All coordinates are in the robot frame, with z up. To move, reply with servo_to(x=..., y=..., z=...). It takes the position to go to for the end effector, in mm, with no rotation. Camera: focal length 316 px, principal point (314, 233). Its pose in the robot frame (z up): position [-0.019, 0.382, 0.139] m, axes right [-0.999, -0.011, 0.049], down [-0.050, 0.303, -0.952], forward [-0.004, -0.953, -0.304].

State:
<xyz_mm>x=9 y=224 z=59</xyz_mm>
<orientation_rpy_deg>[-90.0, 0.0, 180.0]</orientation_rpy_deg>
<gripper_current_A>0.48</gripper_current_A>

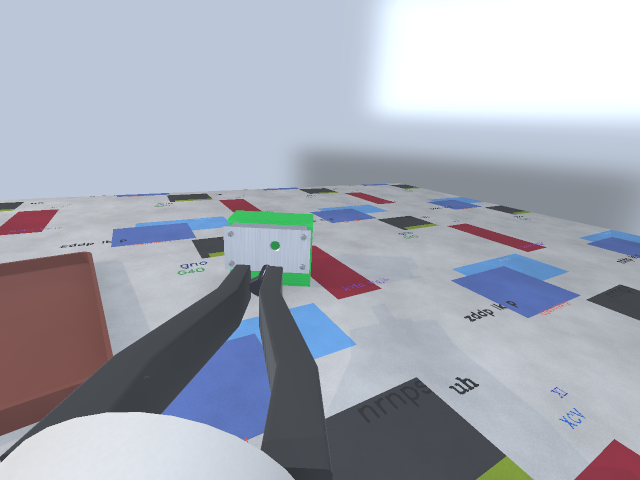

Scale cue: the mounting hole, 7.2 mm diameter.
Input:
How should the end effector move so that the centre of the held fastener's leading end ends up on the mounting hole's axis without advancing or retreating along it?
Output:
servo_to(x=10, y=224, z=58)

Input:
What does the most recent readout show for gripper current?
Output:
0.48 A

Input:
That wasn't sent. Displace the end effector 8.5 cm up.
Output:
servo_to(x=9, y=224, z=144)
